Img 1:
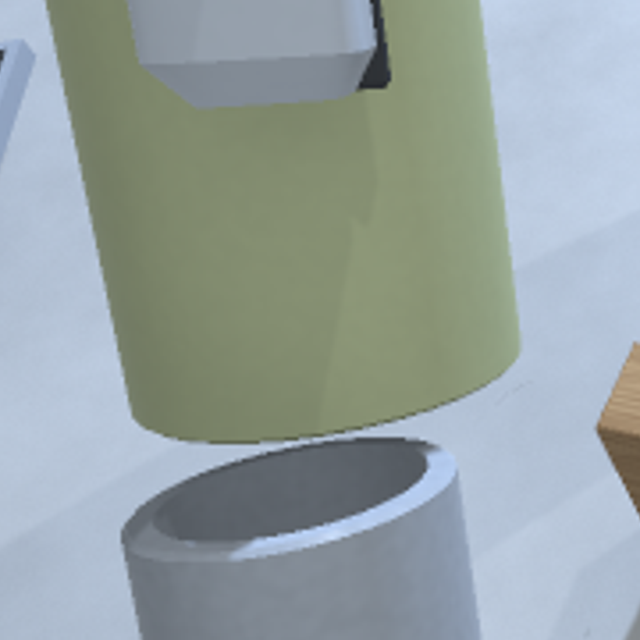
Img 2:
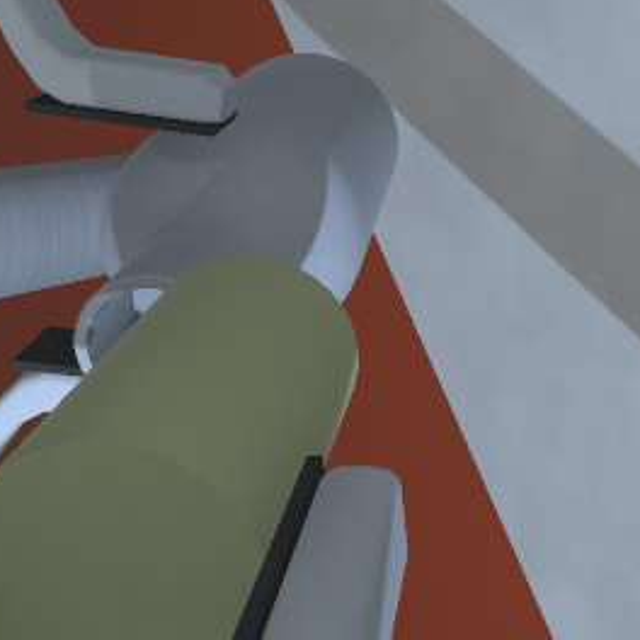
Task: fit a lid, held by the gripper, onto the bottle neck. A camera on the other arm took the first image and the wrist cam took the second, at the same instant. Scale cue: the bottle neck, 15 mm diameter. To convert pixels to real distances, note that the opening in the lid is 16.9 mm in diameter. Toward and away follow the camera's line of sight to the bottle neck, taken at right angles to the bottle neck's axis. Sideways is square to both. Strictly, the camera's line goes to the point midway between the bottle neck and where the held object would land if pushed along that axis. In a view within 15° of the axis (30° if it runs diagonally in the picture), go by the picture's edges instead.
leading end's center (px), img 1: (338, 374)
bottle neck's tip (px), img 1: (296, 488)
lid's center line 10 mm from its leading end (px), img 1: (310, 205)
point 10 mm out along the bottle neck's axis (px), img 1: (263, 290)
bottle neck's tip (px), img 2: (149, 345)
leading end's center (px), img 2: (253, 352)
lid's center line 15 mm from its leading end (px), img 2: (187, 458)
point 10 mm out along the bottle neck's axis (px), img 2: (102, 406)
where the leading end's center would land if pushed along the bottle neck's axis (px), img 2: (261, 337)
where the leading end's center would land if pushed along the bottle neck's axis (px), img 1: (345, 419)
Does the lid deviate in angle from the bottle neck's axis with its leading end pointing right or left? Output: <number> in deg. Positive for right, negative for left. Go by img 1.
0
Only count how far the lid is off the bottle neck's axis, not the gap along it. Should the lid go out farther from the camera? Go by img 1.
No
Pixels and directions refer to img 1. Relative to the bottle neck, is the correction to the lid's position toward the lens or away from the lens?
Toward the lens
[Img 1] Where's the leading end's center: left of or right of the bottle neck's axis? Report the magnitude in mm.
3 mm right
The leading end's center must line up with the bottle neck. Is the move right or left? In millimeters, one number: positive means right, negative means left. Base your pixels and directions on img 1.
-3
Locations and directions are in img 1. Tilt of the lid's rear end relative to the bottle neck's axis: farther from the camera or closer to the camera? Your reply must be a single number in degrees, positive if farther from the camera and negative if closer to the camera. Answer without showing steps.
-4
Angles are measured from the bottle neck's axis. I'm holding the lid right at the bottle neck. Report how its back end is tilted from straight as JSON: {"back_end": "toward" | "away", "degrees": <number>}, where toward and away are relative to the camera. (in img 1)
{"back_end": "toward", "degrees": 4}
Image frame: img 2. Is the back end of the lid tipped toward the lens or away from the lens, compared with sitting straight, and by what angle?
Away from the lens, 3°
